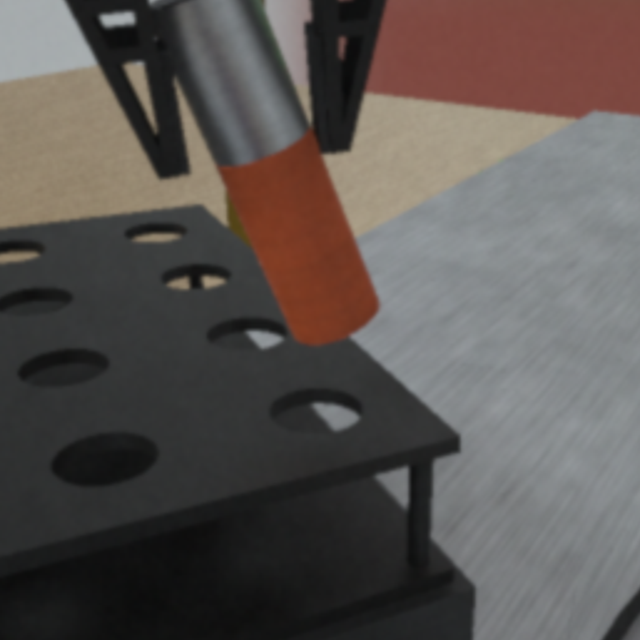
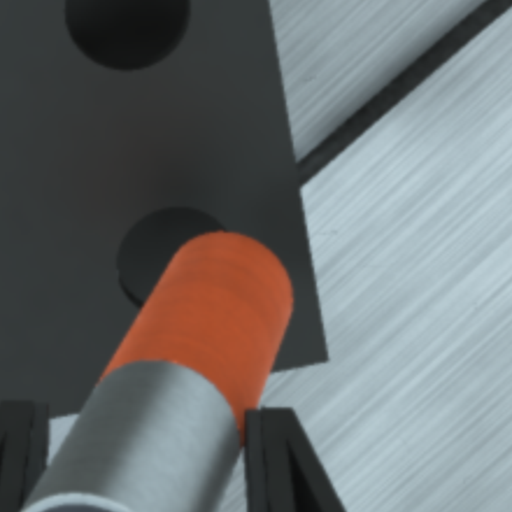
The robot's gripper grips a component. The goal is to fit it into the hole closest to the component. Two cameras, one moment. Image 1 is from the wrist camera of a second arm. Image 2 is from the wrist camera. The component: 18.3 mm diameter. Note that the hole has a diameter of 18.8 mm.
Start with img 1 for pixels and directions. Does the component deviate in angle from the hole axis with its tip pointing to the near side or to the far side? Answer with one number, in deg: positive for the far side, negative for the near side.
4.5

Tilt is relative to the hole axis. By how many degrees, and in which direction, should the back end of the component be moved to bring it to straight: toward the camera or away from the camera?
4.5°, away from the camera

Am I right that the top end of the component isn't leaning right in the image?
Yes

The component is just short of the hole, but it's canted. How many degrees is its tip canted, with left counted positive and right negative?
-19.8°

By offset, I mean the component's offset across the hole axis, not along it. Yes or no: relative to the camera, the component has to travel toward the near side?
Yes

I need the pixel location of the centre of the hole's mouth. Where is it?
(316, 409)

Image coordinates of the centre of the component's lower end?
(337, 319)

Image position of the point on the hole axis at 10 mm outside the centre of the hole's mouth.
(314, 365)

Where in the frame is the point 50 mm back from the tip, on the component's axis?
(233, 76)

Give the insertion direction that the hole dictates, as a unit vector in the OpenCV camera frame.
[-0.02, 0.90, 0.45]

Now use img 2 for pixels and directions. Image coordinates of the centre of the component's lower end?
(229, 291)

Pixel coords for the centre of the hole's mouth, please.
(176, 263)

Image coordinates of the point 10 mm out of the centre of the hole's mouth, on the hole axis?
(184, 292)

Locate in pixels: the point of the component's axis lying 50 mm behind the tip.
(132, 493)

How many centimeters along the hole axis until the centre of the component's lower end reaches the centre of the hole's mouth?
1.76 cm

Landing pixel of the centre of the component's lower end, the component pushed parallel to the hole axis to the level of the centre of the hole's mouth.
(212, 240)

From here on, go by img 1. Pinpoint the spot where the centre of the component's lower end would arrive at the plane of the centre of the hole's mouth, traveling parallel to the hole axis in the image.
(338, 398)

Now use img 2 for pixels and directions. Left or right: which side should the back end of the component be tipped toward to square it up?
Right

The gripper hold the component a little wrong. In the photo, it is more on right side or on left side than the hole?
Right side
